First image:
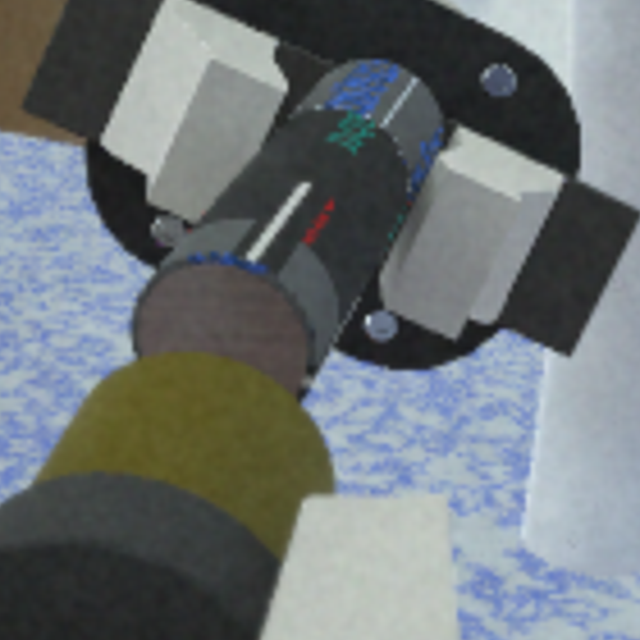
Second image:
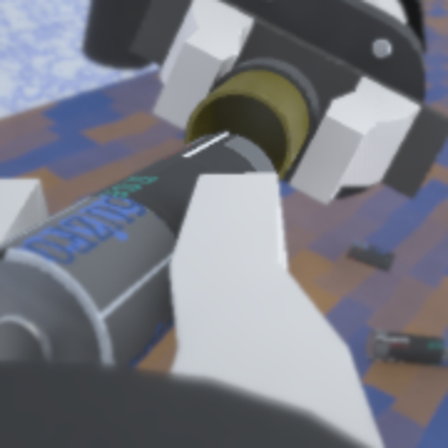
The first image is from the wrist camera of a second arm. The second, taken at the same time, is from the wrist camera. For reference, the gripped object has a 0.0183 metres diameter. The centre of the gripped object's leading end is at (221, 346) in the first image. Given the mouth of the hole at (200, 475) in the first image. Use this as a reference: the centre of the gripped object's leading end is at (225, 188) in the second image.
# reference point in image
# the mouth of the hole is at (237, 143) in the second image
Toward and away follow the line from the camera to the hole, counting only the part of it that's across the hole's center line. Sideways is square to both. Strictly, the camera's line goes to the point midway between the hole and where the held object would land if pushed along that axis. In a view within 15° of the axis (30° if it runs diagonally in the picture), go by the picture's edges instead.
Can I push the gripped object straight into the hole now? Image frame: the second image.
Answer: Not yet. Swing the gripped object's back end 4 deg right and 4 deg down in the image, pivoting on its leading end. Shift the gripped object 3 mm left and 1 mm up in the image. Then slide it straight in.
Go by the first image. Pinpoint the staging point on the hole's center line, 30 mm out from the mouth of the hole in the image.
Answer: (270, 321)
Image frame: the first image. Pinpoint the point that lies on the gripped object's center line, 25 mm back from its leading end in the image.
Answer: (292, 242)
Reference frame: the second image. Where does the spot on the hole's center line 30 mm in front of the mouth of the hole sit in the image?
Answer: (197, 189)
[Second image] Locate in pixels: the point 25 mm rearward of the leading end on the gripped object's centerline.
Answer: (171, 229)
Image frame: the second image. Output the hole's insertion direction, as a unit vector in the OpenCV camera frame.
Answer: [0.05, -0.22, 0.97]
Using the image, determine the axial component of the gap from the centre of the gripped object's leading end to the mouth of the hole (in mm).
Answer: 24
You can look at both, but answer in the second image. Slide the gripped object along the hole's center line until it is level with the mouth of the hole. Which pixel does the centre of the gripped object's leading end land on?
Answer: (254, 151)
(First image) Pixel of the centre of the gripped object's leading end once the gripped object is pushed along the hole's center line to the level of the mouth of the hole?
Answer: (157, 474)
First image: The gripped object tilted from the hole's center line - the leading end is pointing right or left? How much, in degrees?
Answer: 4 deg left
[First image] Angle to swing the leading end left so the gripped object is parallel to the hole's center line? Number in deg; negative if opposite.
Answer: -4
